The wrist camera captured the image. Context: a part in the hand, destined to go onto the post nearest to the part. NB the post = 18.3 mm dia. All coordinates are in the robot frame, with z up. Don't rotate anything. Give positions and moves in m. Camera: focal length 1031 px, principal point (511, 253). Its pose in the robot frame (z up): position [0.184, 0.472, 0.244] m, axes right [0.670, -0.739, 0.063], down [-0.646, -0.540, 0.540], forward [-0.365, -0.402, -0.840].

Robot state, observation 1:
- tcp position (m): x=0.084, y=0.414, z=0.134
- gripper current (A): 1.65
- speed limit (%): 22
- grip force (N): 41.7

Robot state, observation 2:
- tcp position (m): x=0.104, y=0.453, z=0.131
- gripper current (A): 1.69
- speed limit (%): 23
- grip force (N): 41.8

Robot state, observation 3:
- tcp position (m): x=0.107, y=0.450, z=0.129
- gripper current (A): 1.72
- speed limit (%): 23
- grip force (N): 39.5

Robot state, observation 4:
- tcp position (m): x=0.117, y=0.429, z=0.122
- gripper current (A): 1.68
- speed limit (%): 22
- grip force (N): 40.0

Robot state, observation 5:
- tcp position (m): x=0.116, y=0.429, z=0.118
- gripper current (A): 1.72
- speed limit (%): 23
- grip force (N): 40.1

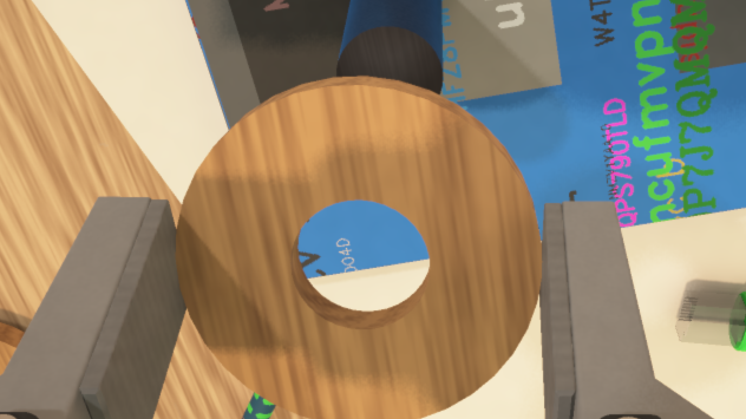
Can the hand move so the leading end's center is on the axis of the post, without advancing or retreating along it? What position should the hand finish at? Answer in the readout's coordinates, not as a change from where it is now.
x=0.127, y=0.435, z=0.118
